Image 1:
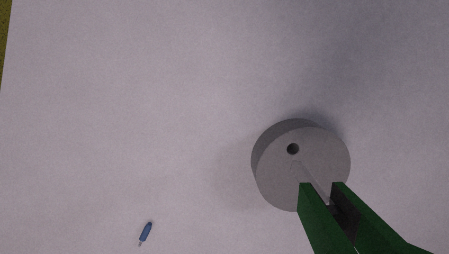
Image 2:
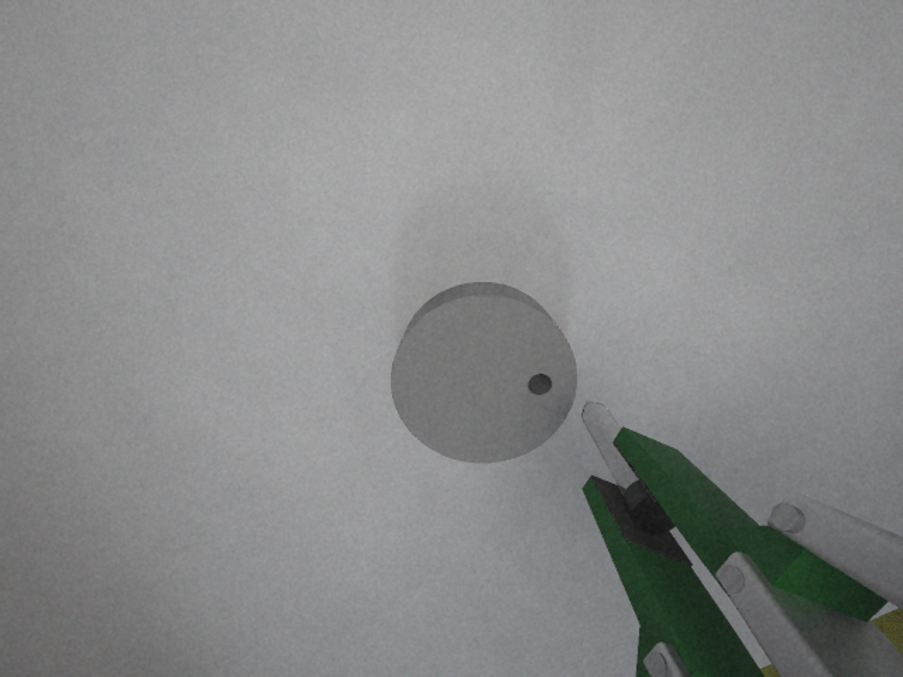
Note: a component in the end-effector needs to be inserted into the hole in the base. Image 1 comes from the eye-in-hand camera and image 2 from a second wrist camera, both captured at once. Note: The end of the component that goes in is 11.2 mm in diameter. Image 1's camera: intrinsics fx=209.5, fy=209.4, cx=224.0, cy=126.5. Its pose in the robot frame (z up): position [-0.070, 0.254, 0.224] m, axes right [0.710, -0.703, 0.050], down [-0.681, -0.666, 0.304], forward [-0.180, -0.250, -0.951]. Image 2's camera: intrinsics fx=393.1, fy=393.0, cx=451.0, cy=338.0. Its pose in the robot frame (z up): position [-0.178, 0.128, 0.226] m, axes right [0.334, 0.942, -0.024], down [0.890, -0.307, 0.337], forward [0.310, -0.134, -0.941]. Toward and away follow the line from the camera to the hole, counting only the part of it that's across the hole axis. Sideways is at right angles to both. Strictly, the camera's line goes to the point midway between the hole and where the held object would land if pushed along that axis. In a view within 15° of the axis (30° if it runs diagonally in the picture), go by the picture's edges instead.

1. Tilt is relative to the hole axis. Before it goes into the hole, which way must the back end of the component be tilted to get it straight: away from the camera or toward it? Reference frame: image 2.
The back end must be tilted 2° away from the camera.

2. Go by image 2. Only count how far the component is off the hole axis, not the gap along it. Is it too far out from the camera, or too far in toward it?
Too far in toward the camera, 3.3 mm.

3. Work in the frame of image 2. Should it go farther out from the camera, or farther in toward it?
Farther out from the camera, 3.3 mm.

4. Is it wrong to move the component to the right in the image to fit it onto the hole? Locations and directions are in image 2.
Yes

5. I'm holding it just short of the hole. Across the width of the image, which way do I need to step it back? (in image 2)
To the left.

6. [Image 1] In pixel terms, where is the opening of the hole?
(293, 149)

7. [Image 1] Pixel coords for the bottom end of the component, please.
(293, 161)

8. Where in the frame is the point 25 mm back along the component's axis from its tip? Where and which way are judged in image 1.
(305, 178)

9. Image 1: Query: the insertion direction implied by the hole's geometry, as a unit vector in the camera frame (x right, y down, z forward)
[-0.05, -0.30, 0.95]

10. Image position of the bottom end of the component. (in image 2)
(588, 403)

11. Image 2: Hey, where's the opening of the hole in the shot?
(540, 385)

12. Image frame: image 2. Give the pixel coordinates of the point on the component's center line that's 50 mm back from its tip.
(633, 476)

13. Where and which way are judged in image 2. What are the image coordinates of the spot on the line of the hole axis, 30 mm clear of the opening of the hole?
(552, 413)

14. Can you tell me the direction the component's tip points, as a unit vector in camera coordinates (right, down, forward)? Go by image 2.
[0.05, -0.30, 0.95]

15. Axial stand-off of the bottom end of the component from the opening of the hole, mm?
39.1 mm

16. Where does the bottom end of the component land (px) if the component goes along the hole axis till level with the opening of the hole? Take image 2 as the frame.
(565, 367)

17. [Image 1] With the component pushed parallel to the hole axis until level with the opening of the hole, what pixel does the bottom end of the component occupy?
(279, 143)
